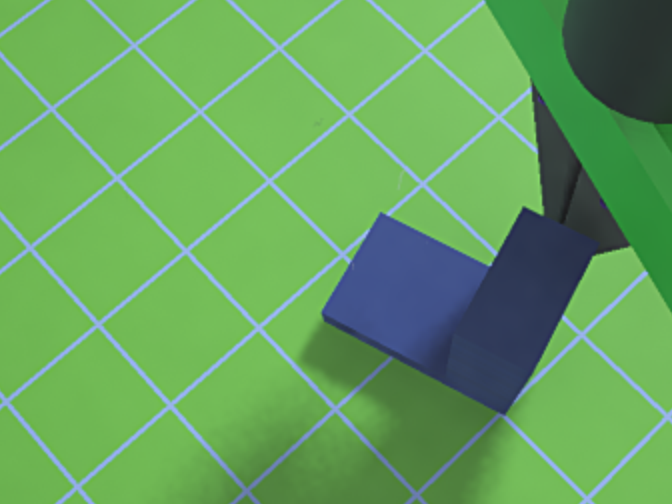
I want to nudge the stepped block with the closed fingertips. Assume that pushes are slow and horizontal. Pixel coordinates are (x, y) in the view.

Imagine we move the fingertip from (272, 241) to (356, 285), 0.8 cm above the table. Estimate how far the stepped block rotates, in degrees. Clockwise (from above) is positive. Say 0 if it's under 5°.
0
